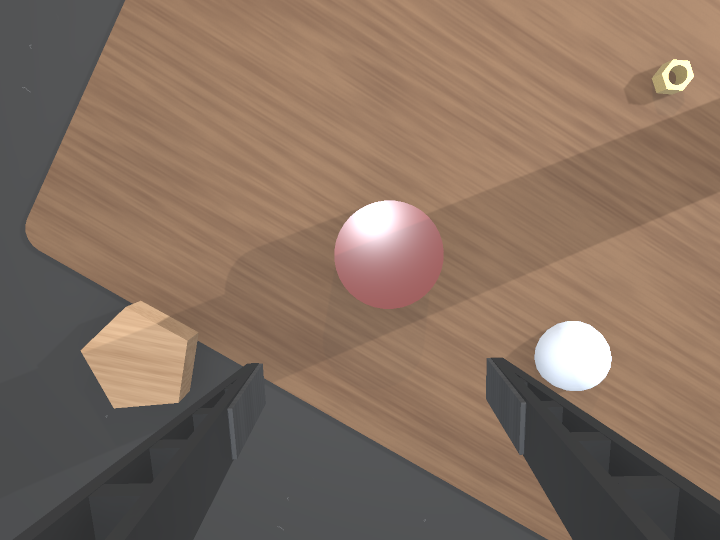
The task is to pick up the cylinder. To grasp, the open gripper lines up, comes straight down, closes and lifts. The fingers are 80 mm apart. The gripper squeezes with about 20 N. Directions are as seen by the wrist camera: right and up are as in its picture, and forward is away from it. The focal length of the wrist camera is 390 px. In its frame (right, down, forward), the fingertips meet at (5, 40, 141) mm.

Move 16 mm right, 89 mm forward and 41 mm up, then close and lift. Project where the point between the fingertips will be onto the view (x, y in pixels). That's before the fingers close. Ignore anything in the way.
(396, 268)

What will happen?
It's held firmly, and lifts cleanly.

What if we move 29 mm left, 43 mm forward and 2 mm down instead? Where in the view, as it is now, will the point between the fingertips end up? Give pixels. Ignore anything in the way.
(310, 359)

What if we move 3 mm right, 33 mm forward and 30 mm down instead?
(378, 427)

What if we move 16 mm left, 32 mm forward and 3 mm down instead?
(336, 367)

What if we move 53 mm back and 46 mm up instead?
(383, 245)
